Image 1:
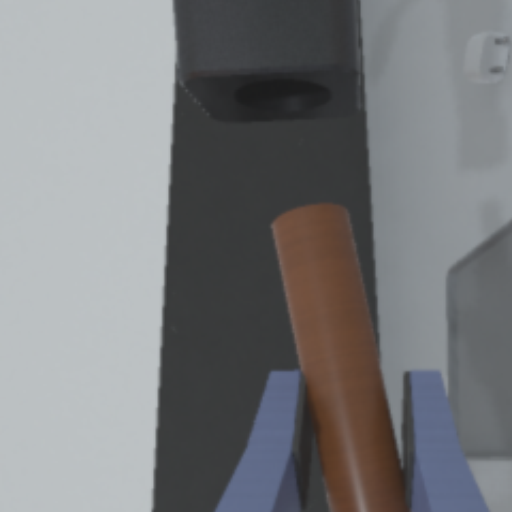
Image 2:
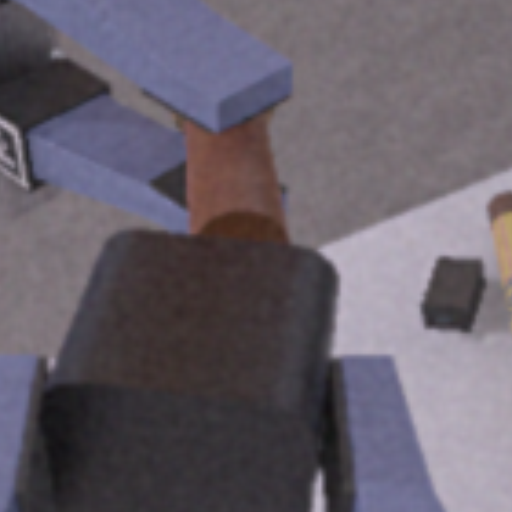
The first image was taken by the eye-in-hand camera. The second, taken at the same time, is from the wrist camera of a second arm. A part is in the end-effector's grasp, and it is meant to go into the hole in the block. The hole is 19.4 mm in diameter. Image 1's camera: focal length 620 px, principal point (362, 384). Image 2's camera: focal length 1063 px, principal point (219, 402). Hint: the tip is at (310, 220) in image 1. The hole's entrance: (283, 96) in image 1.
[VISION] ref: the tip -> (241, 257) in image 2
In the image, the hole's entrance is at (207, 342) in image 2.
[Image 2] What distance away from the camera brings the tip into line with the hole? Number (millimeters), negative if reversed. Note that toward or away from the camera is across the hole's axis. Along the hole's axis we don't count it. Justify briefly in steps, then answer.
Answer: Image 2: tip at (241, 257), hole at (207, 342)
Image 1: tip at (310, 220), hole at (283, 96)
Let g be the gap along the axis, d the offset away from image 2's camera, and s the offset to the right in image 2
s ≈ 1.5 mm
In image 2 it looks 13.6 mm out along the axis: 0.69 g - 0.73 d + 0.01 s = 13.6
In image 1 it looks 4.0 mm across the axis (right is positive): 0.95 d + 0.31 s = 4.0
Solving: g = 23.6 mm, d = 3.7 mm
Final answer: -3.7

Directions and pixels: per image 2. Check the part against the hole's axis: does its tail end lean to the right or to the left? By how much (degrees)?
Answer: 10° left

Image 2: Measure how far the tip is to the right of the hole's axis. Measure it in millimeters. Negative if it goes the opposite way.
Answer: +1.5

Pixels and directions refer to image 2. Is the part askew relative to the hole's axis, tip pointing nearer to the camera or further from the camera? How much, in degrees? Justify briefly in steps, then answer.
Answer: Tip at (241, 257)
30 mm back along its center line: (231, 175)
If it were straight, that would be at (268, 150)
The difference has a component of 30.5 px further from the camera
At about 4.97 px/mm, that's 30.5 / 4.97 = 6.1 mm
Its tail end leans asin(6.1 / 30) = 12° that way, so its tip points nearer to the camera
Final answer: 12° nearer

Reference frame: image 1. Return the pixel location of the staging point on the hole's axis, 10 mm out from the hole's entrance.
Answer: (286, 149)

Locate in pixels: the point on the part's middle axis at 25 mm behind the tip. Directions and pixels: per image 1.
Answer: (335, 339)

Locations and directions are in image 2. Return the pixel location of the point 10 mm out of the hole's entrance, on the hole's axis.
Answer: (220, 294)

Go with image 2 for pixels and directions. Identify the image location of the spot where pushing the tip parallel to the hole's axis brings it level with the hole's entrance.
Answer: (213, 364)

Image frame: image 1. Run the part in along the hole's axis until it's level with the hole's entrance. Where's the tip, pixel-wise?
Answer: (303, 96)

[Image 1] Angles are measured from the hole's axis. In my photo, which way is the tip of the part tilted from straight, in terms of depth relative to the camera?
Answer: Away from the camera

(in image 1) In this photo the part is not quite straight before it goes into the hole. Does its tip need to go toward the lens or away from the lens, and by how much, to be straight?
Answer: Toward the lens, 13°
